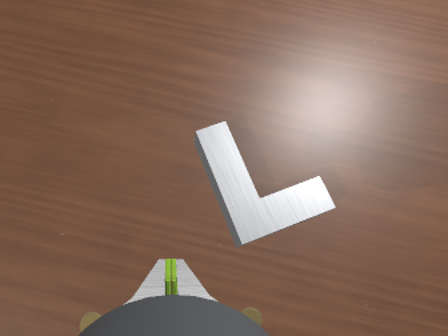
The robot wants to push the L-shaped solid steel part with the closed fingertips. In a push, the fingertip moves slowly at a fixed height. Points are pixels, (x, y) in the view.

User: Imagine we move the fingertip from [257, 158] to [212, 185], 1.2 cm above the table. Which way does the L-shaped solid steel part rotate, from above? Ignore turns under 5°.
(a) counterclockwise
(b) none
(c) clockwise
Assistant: a
